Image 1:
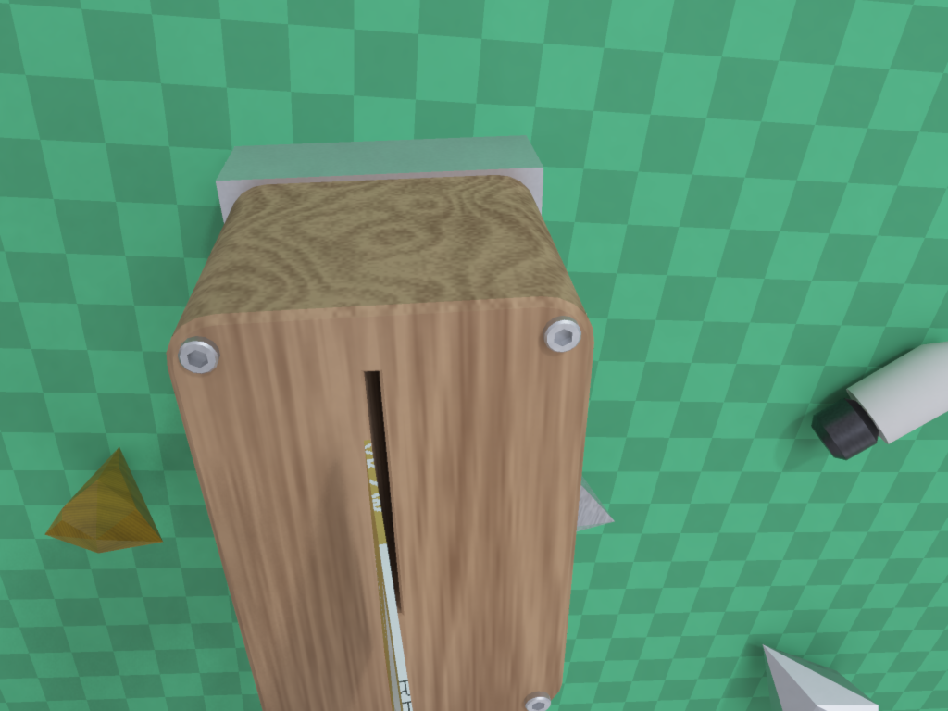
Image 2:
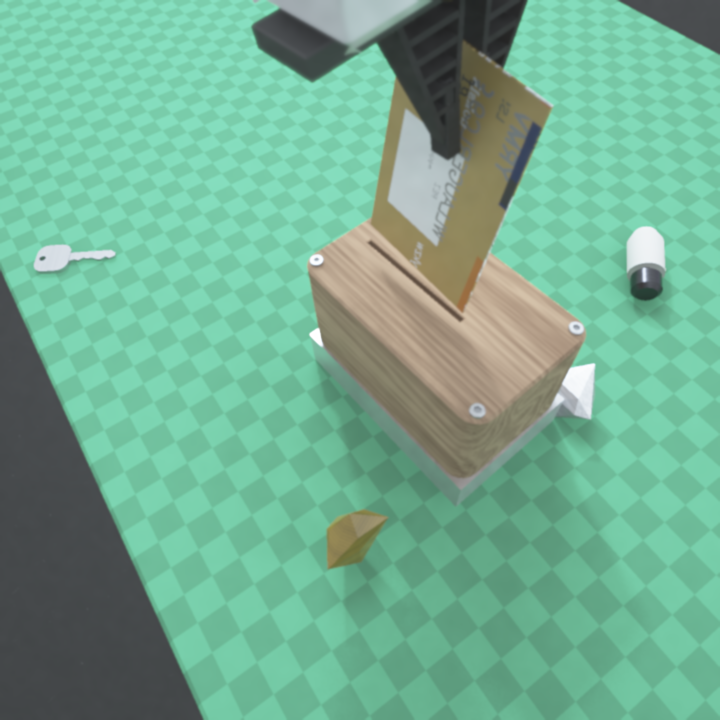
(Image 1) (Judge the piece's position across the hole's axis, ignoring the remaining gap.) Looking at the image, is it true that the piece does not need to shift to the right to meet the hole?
No

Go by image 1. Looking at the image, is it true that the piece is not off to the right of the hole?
Yes

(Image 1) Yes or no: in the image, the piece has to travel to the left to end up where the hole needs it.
No

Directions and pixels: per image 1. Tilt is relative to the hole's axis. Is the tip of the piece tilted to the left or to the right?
The tip is tilted to the left.

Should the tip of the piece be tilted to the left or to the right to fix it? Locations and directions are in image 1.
The tip should be tilted to the right.

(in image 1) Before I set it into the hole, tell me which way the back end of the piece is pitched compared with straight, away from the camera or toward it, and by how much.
Away from the camera by 5°

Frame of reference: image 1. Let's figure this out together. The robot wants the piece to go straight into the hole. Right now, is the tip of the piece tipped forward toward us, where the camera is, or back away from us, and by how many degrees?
Forward toward us, 5 degrees.

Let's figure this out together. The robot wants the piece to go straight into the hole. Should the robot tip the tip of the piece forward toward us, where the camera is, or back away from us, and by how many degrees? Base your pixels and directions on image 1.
Back away from us, 5 degrees.

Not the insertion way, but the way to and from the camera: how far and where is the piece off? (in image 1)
2.0 mm too far from the camera
